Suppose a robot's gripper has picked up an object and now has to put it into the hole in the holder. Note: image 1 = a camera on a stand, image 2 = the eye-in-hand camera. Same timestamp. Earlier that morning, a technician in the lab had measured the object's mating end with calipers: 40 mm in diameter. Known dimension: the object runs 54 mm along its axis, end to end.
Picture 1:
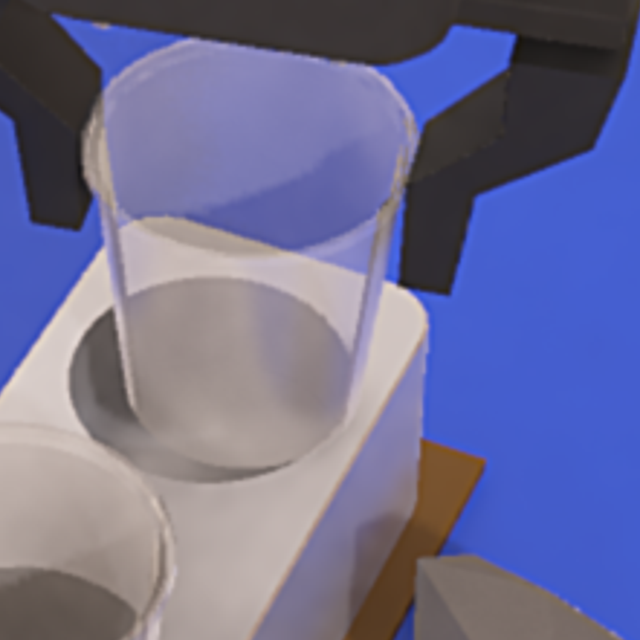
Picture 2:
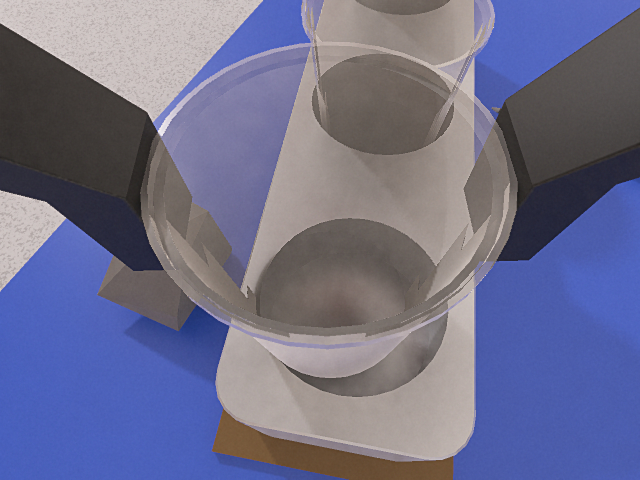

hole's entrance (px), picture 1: (209, 376)
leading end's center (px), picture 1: (244, 380)
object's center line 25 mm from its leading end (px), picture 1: (246, 275)
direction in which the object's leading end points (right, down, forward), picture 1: [0.04, 0.66, 0.75]
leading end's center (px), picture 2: (330, 297)
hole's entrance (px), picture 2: (353, 297)
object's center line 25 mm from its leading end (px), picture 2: (328, 253)
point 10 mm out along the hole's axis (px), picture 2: (355, 282)
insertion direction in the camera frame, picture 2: [0.01, 0.48, 0.88]
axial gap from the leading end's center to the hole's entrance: 0.5 mm
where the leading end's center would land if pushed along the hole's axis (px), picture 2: (330, 298)
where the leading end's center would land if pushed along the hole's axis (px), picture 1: (244, 382)
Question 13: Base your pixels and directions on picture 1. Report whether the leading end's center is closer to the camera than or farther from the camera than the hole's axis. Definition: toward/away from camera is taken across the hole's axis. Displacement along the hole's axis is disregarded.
closer
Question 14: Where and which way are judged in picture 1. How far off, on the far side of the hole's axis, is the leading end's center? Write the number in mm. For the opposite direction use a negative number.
-1.5
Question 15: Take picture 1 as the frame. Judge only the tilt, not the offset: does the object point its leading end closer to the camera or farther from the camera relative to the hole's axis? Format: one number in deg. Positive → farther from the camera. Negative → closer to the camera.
0
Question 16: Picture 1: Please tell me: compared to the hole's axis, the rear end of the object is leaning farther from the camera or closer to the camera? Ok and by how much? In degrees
0°
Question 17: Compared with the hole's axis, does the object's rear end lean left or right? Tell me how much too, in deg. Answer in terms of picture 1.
1° right
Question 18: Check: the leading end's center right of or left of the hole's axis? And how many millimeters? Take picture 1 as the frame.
5.8 mm right
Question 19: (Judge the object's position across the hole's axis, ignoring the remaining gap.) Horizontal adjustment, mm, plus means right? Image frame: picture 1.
-5.8 mm
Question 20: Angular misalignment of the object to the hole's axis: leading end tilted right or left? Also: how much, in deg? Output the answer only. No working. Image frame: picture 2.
1° right
